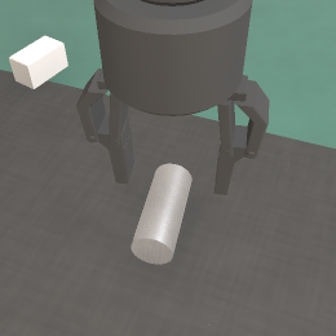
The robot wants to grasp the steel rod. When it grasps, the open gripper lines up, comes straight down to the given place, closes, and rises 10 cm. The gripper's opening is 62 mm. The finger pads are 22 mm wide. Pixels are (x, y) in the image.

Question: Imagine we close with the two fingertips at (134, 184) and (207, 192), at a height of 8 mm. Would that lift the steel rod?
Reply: Yes
